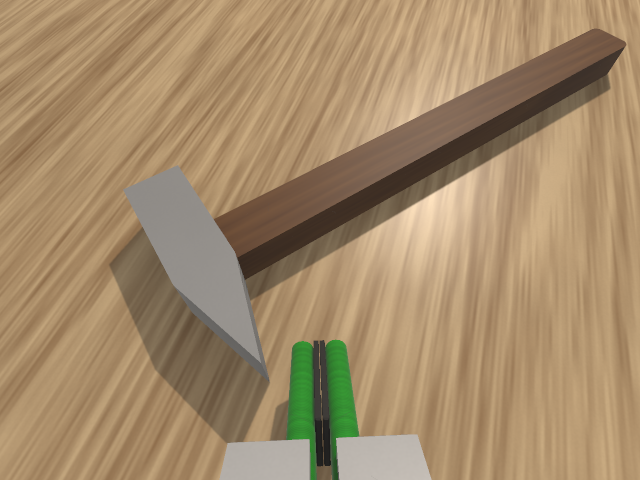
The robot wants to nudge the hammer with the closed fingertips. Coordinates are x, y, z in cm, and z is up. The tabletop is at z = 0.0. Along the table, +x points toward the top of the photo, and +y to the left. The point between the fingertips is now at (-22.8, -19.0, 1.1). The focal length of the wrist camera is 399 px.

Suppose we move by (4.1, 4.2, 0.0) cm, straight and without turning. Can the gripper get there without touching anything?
No.

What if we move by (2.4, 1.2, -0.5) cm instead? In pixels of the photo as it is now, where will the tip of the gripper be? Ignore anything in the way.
(287, 296)
